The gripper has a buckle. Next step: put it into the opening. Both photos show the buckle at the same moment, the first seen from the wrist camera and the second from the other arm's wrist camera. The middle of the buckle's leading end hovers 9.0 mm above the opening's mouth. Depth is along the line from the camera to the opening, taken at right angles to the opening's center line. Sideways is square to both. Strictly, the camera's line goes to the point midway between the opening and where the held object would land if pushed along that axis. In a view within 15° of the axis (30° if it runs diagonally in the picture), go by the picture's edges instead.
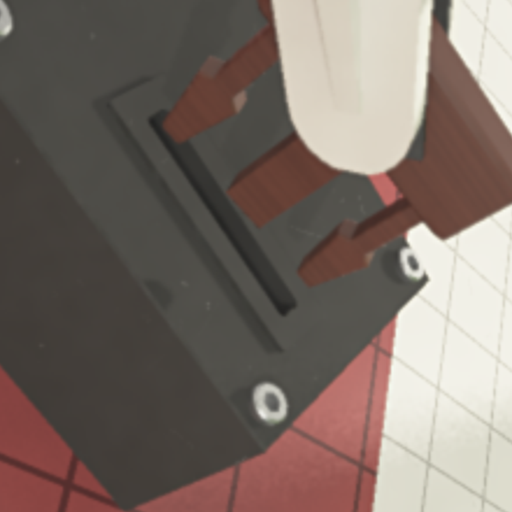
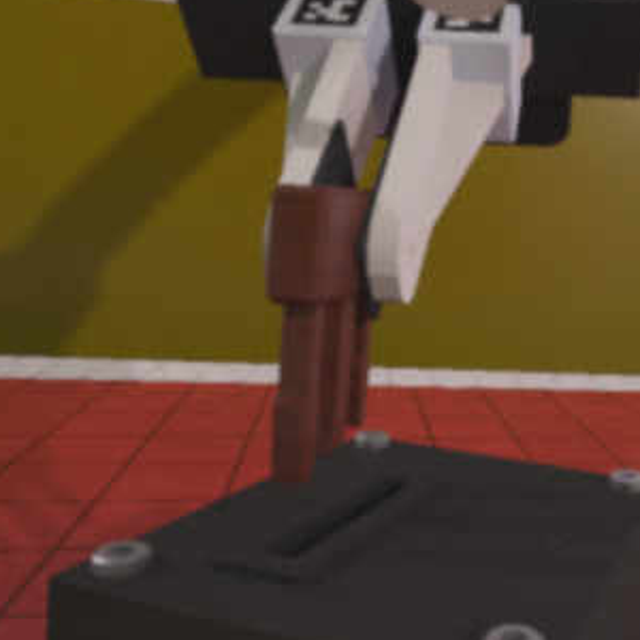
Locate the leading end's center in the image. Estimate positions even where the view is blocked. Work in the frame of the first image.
(246, 202)
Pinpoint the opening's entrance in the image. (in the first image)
(226, 216)
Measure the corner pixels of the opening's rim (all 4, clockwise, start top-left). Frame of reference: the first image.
(145, 118), (166, 107), (299, 304), (282, 318)
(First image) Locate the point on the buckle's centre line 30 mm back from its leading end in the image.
(393, 97)
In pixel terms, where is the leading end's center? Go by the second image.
(322, 448)
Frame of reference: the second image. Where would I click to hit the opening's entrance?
(346, 511)
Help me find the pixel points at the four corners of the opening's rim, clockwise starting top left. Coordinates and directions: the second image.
(257, 551), (386, 476), (414, 481), (292, 559)
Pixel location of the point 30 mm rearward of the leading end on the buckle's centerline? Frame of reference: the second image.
(338, 250)
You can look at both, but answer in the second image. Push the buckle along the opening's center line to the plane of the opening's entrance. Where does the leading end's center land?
(319, 507)
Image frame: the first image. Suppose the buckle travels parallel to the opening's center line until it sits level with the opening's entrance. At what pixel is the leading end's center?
(211, 228)
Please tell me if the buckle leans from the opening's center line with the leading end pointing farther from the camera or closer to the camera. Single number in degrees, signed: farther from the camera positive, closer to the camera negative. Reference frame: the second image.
2
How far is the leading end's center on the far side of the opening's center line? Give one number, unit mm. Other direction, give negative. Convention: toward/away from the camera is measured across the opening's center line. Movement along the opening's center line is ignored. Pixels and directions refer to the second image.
2
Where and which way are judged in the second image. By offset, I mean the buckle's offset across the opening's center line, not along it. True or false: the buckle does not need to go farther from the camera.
True
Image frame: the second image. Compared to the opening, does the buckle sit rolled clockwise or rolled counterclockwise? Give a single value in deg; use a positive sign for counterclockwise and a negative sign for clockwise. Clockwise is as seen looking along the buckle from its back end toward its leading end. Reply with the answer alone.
15
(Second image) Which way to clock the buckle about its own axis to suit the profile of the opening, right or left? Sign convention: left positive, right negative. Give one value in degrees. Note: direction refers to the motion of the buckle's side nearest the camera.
15
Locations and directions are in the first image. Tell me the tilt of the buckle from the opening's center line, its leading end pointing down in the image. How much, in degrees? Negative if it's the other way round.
-1
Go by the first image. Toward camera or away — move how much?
4 mm away from the camera.
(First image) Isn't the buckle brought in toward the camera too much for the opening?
Yes
